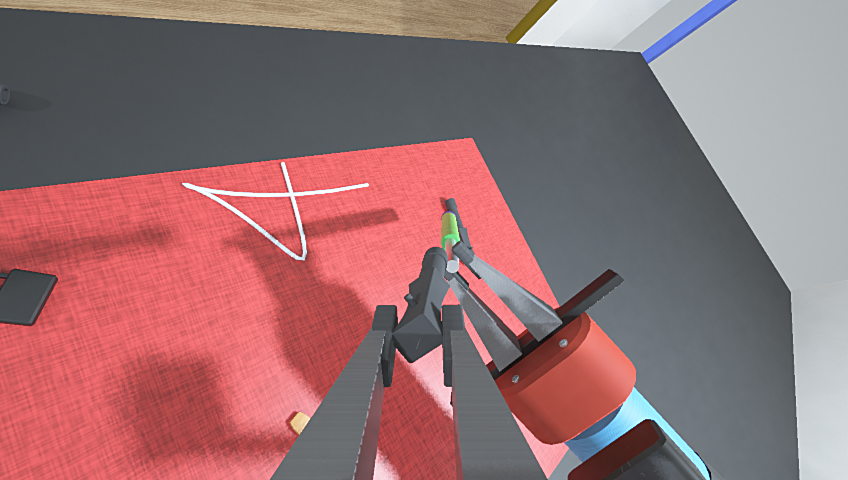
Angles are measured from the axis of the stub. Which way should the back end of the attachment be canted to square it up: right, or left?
It should be canted right.
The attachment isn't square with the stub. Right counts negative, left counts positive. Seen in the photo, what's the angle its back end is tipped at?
3°
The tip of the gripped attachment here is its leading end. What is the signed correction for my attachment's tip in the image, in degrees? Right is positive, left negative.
-3°
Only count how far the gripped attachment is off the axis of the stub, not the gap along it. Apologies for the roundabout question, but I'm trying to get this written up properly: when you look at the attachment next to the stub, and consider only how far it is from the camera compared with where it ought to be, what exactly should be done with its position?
Move it farther from the camera
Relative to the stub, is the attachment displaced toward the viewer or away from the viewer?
Toward the viewer
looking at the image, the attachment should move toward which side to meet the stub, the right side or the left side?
the right side
